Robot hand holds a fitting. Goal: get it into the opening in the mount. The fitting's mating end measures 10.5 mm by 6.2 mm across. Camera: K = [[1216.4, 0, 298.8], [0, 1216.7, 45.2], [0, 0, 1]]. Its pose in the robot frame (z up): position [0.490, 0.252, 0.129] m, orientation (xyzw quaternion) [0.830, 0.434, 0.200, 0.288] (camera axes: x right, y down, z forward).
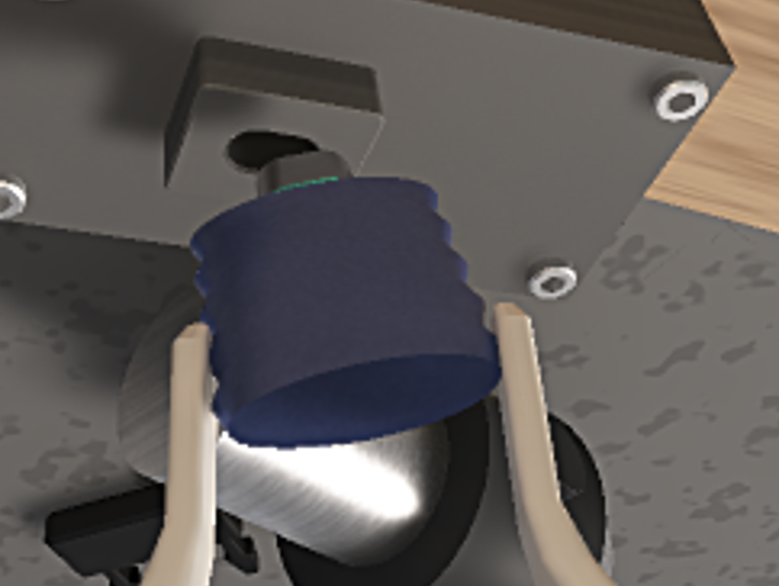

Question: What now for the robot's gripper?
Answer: Tilt the fitting's tail end 5° to the left and 11° away from the viewer, pivoting on its tip. Turn it 24° clockwise, as seen from its tail end. Shift the fitting 0.30 cm to the left and 0.50 cm away from the viewer. Then push it straight in.

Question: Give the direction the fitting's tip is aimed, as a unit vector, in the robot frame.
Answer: [0.12, -0.17, -0.98]

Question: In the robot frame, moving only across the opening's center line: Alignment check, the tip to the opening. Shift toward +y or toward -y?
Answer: -y

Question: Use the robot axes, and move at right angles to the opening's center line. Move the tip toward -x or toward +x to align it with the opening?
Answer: +x

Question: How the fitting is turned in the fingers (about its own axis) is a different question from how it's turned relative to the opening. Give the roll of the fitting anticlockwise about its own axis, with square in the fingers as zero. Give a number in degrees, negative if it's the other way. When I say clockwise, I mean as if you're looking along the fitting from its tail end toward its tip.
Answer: 1

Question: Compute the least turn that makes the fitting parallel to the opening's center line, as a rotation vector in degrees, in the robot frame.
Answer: [10, 7, 0]
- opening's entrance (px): [273, 155]
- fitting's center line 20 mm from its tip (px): [336, 297]
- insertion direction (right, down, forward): [-0.08, -0.65, 0.75]
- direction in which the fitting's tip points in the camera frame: [-0.16, -0.48, 0.86]
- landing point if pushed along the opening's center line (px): [296, 122]
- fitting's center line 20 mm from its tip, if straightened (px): [319, 327]
